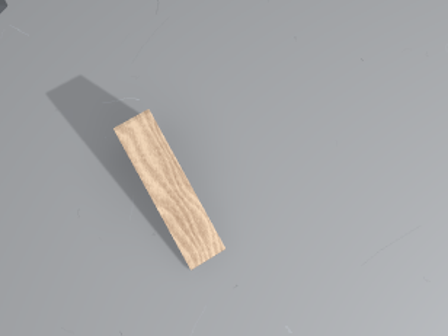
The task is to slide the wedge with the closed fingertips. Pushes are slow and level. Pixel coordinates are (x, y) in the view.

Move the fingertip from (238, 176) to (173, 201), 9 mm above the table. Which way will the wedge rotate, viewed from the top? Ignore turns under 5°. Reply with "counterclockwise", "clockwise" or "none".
clockwise
